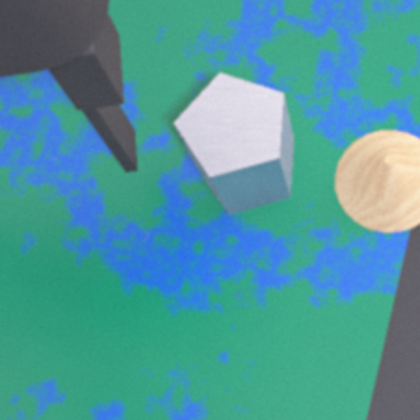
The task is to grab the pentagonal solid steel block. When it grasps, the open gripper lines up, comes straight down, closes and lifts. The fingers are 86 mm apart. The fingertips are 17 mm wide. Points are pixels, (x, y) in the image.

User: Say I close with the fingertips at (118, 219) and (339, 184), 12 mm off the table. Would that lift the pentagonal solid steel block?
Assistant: Yes.
